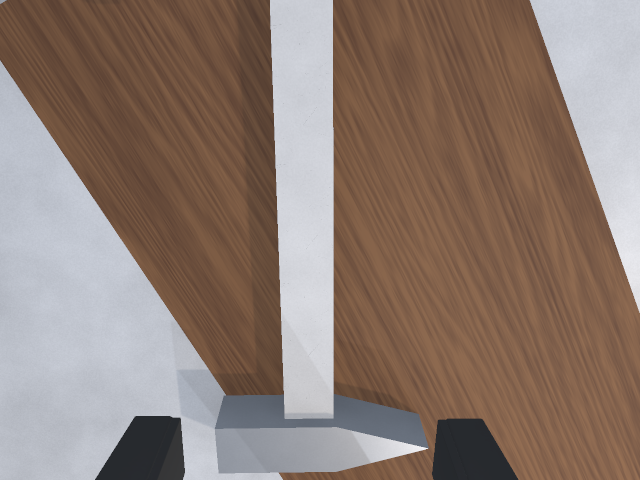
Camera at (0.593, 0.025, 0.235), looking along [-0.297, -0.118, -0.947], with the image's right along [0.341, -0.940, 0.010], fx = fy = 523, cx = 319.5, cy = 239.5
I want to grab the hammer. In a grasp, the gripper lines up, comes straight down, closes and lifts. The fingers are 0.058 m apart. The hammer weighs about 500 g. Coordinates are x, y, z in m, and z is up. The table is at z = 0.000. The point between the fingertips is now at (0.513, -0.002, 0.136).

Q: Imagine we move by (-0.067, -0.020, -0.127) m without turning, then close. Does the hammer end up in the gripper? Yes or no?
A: Yes

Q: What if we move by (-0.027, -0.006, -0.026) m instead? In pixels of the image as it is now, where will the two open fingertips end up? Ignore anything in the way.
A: (199, 459) and (395, 460)

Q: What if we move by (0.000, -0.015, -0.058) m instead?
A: (267, 339) and (438, 341)
